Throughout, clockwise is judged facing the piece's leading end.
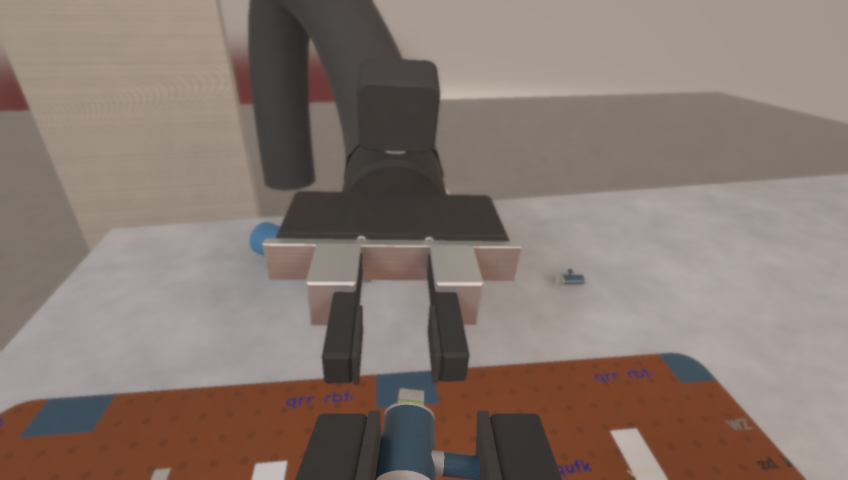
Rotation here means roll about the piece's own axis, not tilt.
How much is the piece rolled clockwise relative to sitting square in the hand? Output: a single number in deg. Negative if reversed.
-7
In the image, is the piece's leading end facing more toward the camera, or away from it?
away
